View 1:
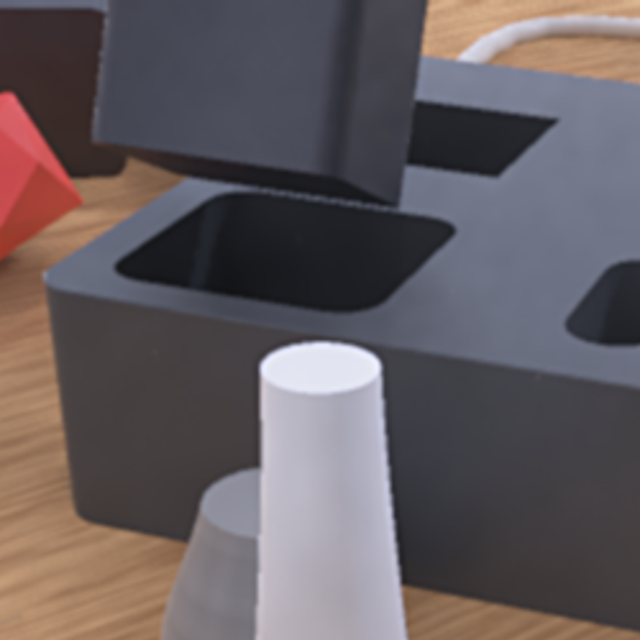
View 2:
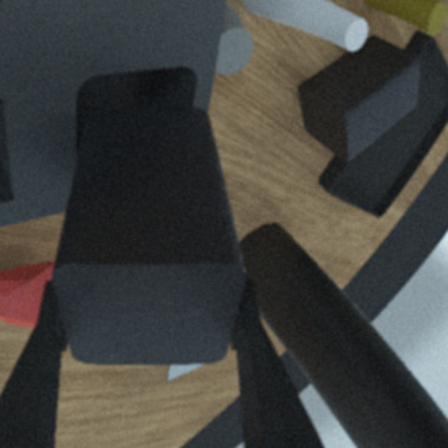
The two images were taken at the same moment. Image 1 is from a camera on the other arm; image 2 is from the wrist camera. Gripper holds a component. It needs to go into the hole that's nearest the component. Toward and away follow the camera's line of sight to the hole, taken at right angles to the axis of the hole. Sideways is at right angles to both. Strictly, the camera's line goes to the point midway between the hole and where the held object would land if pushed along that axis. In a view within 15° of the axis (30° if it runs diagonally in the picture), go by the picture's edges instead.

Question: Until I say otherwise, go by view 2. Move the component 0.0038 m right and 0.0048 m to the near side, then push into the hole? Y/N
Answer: No. Tilt the component's tail end 20° right and 16° to the far side, pivoting on its tip. Roll it 5° clockwise, as seen from its tail end. Then make that move, and guide it straight in.
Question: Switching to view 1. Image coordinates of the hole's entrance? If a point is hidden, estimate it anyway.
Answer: x=291, y=247
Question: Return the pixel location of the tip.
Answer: x=253, y=176
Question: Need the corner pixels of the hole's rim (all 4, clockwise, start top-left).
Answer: x=95, y=274, x=226, y=185, x=468, y=222, x=367, y=319
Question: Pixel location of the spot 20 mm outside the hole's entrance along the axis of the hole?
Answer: x=285, y=123
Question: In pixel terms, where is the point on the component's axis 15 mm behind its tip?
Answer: x=265, y=80
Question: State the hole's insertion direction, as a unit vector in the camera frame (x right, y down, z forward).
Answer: [-0.05, 0.83, 0.55]
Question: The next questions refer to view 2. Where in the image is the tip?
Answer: x=148, y=159
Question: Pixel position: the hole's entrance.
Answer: x=136, y=129
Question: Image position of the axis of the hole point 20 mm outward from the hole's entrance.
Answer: x=162, y=159
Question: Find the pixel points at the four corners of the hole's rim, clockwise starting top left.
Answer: x=76, y=78, x=199, y=65, x=183, y=169, x=77, y=192
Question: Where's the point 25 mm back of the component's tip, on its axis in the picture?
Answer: x=148, y=206
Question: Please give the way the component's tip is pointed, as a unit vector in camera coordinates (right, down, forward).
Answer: [0.00, -0.61, 0.79]
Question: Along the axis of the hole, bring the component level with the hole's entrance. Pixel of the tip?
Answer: x=135, y=144
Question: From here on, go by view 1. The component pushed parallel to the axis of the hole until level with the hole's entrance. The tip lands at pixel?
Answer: x=257, y=241
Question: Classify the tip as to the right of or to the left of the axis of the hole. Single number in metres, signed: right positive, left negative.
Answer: -0.0054
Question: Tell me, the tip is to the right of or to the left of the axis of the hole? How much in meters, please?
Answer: Left, 0.0054 m
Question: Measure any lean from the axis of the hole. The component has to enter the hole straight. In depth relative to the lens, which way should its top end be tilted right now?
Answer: Toward the lens
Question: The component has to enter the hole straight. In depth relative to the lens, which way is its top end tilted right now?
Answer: Away from the lens
